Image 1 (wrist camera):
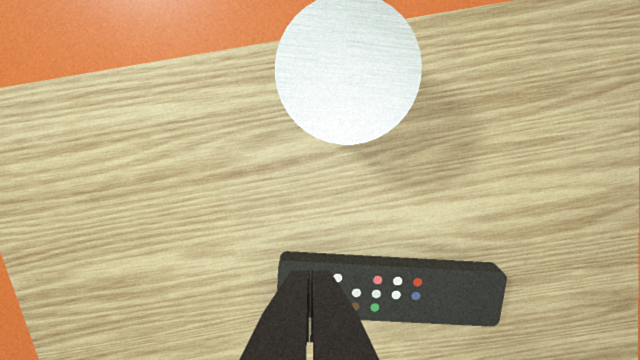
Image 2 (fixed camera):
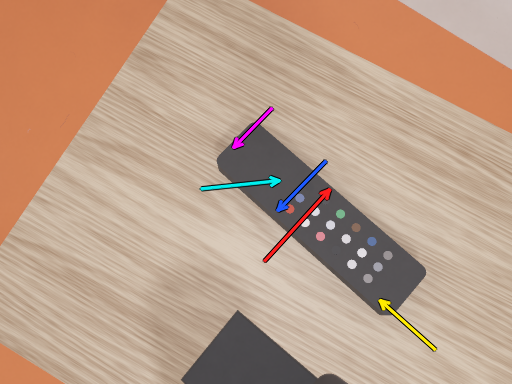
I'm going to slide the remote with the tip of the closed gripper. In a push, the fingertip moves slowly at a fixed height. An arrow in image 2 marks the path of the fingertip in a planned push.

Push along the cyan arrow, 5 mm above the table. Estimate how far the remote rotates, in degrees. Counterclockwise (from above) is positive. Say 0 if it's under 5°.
-18
